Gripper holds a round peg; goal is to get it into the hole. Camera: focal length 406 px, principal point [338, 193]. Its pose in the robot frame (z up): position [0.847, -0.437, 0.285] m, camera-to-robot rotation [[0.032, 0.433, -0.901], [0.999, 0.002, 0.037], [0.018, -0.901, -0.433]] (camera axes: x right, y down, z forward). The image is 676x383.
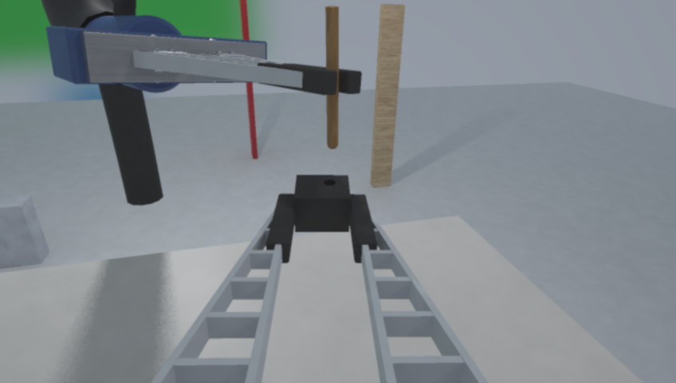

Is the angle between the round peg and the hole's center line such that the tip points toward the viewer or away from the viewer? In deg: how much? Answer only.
toward, 1 degree

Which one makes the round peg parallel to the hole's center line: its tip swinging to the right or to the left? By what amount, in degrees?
left, 1 degree

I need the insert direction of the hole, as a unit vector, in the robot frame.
[-0.10, 0.00, -0.99]

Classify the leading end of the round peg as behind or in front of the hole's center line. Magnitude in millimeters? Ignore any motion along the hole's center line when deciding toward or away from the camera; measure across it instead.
behind, 9 mm

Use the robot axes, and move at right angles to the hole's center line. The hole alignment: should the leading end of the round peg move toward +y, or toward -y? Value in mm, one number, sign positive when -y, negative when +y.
1

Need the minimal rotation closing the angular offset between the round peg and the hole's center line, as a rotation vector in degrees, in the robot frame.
[-1, 1, 0]

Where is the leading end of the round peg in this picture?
[332, 148]

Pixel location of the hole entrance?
[329, 182]

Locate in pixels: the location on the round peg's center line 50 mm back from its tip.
[332, 15]

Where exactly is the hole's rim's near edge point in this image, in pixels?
[329, 185]

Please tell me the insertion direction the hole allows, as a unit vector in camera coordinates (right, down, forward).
[-0.03, 0.85, 0.52]

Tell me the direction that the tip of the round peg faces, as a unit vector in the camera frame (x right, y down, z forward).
[0.00, 0.86, 0.50]

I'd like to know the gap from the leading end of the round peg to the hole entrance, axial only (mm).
11 mm

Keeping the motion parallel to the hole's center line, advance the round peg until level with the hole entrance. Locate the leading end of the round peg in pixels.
[332, 171]
